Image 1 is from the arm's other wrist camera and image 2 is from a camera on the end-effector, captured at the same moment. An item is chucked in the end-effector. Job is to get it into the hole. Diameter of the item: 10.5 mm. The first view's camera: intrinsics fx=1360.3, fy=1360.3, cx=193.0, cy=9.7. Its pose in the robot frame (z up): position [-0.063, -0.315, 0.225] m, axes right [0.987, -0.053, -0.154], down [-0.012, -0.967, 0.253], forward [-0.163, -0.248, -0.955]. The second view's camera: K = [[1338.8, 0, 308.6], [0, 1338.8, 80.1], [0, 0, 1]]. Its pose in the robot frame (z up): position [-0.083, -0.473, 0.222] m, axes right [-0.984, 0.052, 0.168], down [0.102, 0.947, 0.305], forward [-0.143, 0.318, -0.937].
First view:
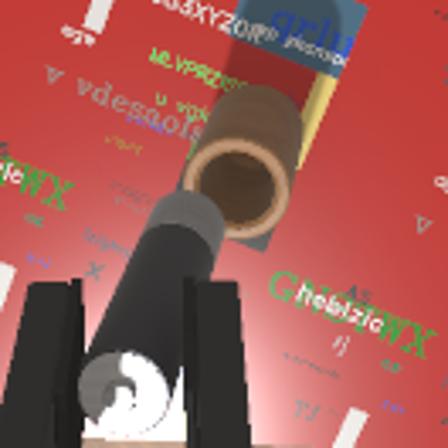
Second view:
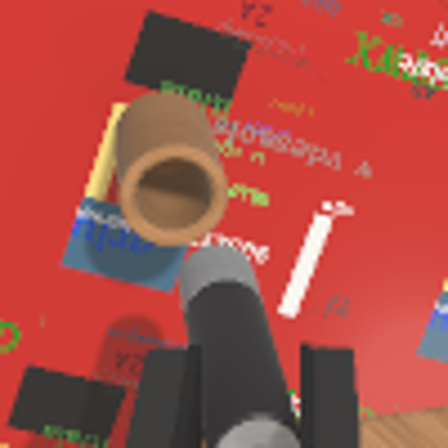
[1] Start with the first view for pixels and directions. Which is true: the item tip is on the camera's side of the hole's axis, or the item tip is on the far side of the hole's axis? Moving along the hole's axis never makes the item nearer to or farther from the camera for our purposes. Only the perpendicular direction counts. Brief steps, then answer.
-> The first view: leading end at (187, 224), hole at (236, 189)
The second view: leading end at (215, 277), hole at (174, 197)
Let g be the gap along the axis, d the offset away from the first view's camera, and s the offset to the right in the first view
s ≈ -4.8 mm
In the first view it looks 6.6 mm out along the axis: 0.4 g + 0.92 d + 0.03 s = 6.6
In the second view it looks 11.9 mm out along the axis: 0.39 g - 0.82 d - 0.41 s = 11.9
Solving: g = 21.4 mm, d = -2.0 mm
Final answer: Camera's side

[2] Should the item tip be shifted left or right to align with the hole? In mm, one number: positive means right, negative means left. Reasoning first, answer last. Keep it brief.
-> Leading end at (187, 224), hole at (236, 189)
Gap along the axis ≈ 21.4 mm
Pushed straight in, it lands at (209, 168)
Its miss has a component of 32.0 px left
Scale that way ≈ 6.61 px/mm
Offset = 32.0 / 6.61 = 4.8 mm
Final answer: 4.8

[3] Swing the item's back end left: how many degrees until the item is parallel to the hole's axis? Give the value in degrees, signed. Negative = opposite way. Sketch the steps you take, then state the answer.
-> Leading end at (187, 224)
30 mm back along its center line: (146, 330)
If it were straight, that would be at (146, 329)
The difference has a component of 0.1 px right
At about 8.67 px/mm, that's 0.1 / 8.67 = 0.0 mm
Its back end leans asin(0.0 / 30) = 0° that way
Final answer: 0
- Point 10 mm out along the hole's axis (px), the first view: (227, 215)
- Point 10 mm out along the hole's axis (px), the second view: (179, 224)
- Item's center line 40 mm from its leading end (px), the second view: (252, 438)
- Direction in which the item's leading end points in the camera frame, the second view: [-0.17, -0.31, 0.94]
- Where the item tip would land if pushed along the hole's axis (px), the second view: (201, 215)
